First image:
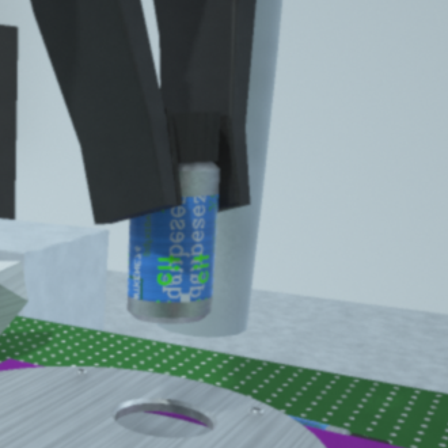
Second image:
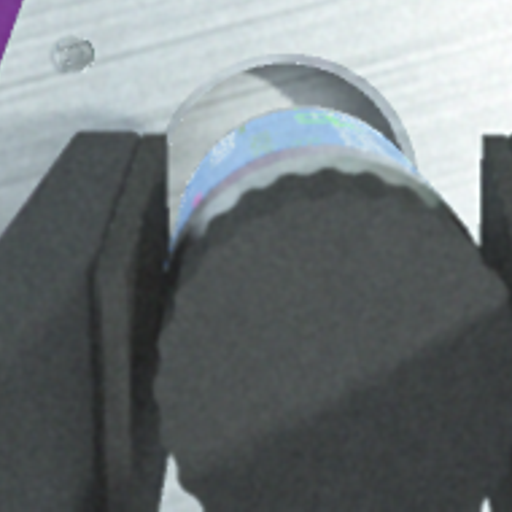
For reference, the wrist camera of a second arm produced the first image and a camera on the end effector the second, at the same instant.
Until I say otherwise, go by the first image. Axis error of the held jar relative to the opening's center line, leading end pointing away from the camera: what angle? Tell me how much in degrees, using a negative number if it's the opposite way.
-3
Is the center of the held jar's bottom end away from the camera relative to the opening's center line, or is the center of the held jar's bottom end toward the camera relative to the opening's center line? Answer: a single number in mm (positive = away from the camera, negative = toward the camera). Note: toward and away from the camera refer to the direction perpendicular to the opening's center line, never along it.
0.9
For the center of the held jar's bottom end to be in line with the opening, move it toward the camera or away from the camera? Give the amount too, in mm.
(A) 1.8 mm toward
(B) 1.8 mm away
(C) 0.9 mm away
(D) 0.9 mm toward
D
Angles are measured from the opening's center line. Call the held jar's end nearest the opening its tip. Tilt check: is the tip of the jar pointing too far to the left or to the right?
right
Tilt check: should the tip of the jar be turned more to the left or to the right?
left
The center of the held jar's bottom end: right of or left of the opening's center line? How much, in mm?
1.1 mm left
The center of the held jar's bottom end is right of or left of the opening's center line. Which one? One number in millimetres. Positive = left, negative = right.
1.1
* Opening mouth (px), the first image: x=163, y=416
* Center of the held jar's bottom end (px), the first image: x=168, y=316
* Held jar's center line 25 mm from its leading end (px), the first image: x=172, y=225
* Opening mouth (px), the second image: x=285, y=187
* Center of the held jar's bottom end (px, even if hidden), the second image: x=301, y=227
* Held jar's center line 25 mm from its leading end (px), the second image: x=316, y=282
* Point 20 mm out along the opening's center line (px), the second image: x=295, y=203
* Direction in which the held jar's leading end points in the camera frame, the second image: [-0.06, 0.05, 1.00]
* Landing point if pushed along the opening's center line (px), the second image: x=285, y=200
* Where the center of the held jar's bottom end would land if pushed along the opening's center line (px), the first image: x=159, y=415
